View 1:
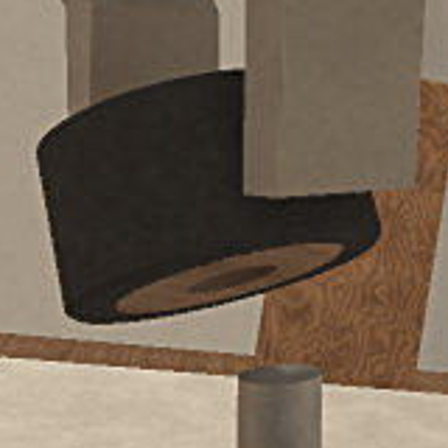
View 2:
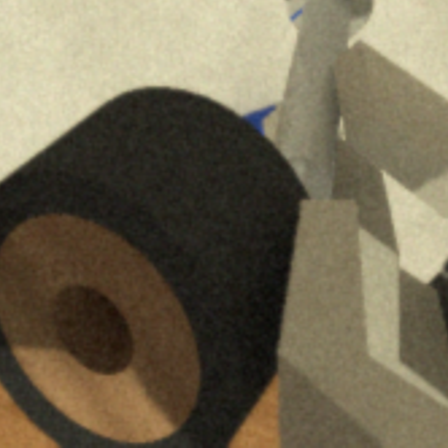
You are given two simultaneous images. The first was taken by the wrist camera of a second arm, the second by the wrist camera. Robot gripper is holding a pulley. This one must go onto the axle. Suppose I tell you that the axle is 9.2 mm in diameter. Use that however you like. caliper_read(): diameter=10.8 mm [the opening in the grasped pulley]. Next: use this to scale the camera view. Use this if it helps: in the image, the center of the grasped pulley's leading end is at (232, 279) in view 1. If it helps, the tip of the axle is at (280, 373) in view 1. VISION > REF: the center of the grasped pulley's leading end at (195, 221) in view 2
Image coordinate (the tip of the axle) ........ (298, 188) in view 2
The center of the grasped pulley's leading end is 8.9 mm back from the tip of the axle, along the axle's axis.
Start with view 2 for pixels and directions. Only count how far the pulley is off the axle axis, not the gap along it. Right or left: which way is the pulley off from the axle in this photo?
It's off to the left.
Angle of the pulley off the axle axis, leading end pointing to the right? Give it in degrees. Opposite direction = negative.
22
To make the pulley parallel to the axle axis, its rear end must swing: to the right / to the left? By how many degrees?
22° right
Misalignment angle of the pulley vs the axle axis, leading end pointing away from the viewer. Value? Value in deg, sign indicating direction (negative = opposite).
-6
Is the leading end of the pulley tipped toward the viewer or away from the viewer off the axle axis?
Toward
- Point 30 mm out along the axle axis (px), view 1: (281, 102)
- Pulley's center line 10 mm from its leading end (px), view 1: (214, 199)
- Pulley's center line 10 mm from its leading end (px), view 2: (146, 272)
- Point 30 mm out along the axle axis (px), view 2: (269, 360)
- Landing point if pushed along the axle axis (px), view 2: (209, 179)
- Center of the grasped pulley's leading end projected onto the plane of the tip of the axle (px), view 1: (232, 354)
